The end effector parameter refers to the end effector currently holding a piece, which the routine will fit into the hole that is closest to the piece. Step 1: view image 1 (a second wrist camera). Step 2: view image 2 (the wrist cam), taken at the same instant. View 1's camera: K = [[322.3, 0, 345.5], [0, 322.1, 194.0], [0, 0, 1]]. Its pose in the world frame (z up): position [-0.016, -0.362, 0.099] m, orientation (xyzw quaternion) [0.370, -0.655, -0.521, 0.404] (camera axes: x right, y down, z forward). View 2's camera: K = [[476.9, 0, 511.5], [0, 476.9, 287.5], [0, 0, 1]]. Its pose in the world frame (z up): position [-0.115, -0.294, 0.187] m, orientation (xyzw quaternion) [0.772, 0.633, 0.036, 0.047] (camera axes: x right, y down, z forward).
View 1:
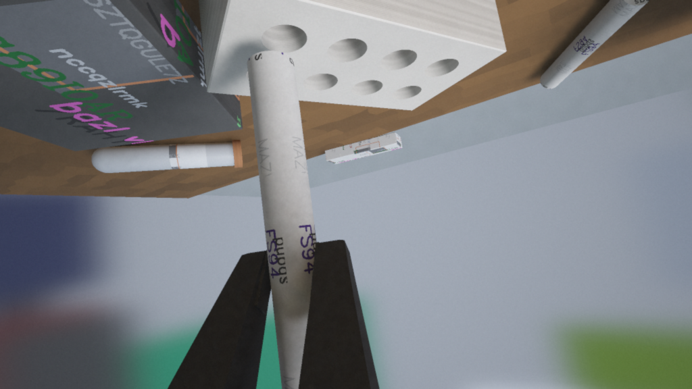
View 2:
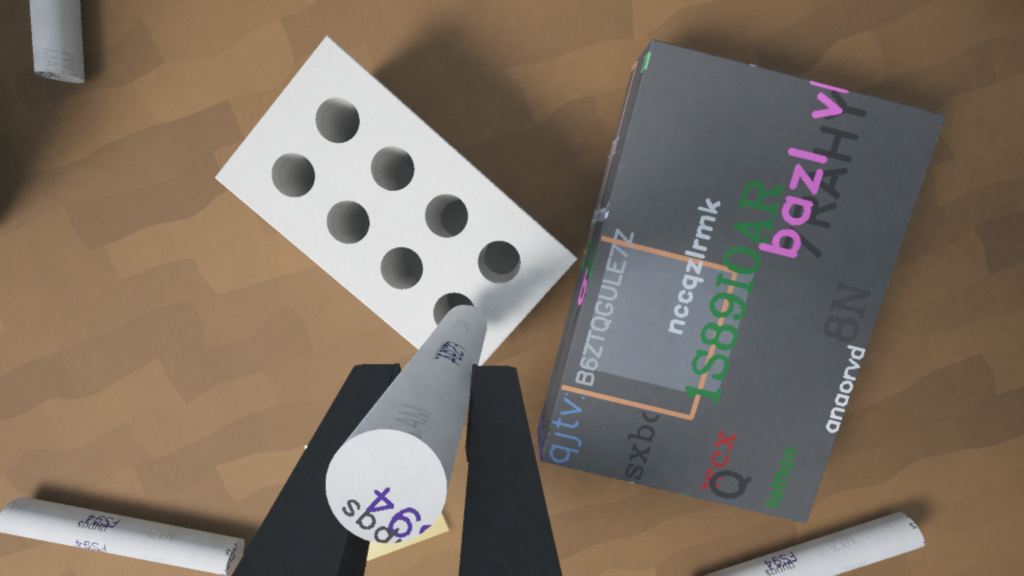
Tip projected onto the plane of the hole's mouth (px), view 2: [467, 321]
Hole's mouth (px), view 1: [284, 39]
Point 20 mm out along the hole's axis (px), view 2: [445, 325]
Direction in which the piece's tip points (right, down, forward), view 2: [0.00, -0.11, 0.99]
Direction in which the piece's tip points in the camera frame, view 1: [-0.14, -0.98, 0.12]
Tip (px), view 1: [270, 64]
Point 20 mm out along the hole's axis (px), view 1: [292, 103]
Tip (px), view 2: [464, 326]
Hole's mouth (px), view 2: [454, 313]
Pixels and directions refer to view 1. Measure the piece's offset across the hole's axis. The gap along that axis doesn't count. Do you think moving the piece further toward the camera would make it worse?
Yes
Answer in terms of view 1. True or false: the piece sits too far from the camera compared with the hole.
False
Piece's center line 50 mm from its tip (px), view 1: [291, 237]
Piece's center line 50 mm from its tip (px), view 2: [440, 376]
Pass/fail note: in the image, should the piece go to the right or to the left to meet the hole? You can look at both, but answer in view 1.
To the right
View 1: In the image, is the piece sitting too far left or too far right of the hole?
Left
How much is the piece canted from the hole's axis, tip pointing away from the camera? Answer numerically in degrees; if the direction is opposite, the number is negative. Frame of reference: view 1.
0
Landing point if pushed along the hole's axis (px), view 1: [267, 38]
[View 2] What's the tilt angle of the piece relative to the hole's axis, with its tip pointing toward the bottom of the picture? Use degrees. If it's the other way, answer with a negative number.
0
